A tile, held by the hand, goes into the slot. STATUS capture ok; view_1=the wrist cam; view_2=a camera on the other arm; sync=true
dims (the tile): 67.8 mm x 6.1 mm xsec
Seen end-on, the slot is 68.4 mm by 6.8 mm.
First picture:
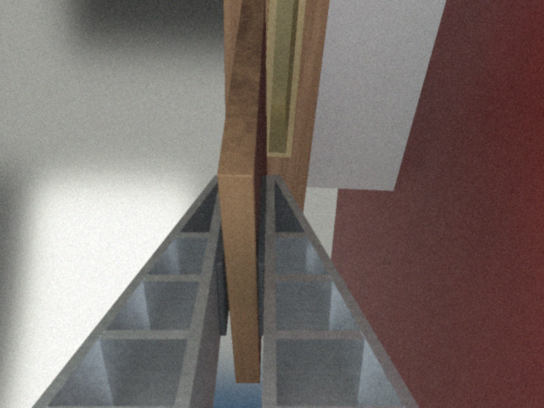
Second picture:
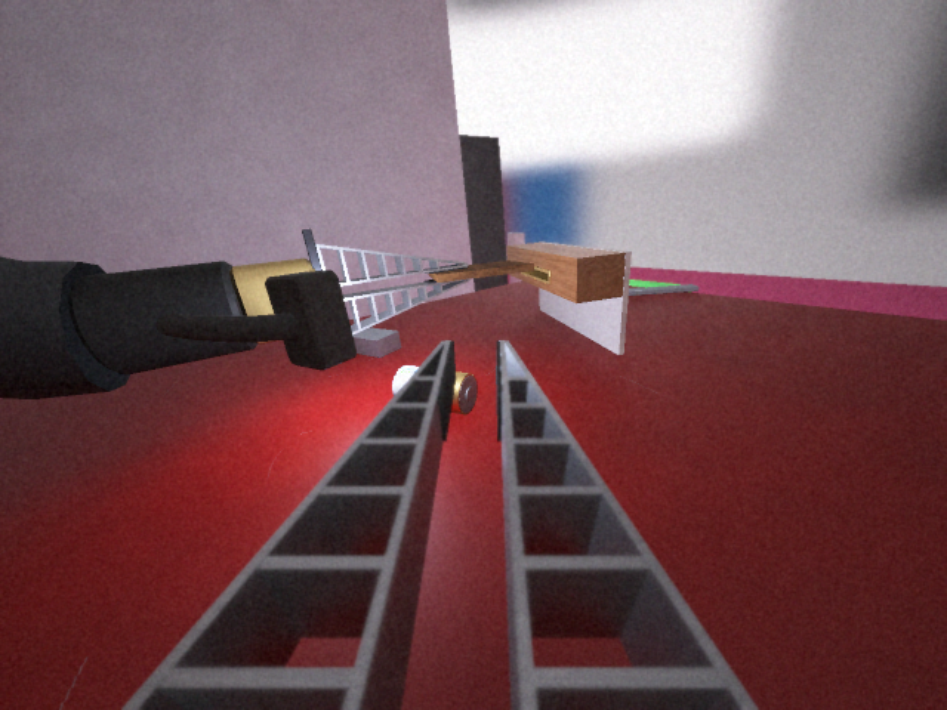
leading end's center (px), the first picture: (257, 94)
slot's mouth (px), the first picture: (282, 73)
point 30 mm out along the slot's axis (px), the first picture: (283, 125)
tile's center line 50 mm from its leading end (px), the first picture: (249, 197)
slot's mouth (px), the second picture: (533, 272)
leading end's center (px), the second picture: (520, 265)
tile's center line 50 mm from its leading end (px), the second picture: (468, 271)
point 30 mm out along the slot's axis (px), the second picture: (503, 276)
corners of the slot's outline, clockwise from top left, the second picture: (521, 265), (548, 273), (548, 281), (521, 271)
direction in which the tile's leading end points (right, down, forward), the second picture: [0.96, -0.17, 0.23]
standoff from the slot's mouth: 13 mm
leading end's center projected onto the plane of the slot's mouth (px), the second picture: (533, 263)
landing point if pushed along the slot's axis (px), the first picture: (258, 74)

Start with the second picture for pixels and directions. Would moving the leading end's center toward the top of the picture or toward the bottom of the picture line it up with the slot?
down

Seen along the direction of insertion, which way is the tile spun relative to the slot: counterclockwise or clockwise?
It's spun counterclockwise.

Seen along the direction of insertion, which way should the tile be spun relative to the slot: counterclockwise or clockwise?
It should be spun clockwise.

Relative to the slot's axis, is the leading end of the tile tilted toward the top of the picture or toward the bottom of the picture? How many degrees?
0°

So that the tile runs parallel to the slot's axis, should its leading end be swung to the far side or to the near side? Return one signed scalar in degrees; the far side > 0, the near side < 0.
-1

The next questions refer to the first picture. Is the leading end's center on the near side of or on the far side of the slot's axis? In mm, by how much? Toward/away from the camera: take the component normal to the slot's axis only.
far side, 1 mm

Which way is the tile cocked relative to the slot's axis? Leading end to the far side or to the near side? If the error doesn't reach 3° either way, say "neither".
neither
